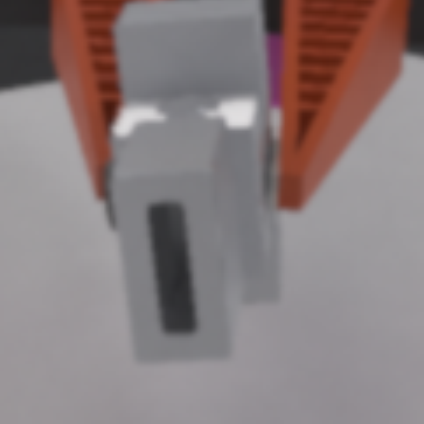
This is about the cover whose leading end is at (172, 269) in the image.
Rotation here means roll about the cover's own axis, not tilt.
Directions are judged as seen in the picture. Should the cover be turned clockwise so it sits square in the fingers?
Yes

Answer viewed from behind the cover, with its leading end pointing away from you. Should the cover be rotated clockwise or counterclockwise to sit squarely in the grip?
Counterclockwise
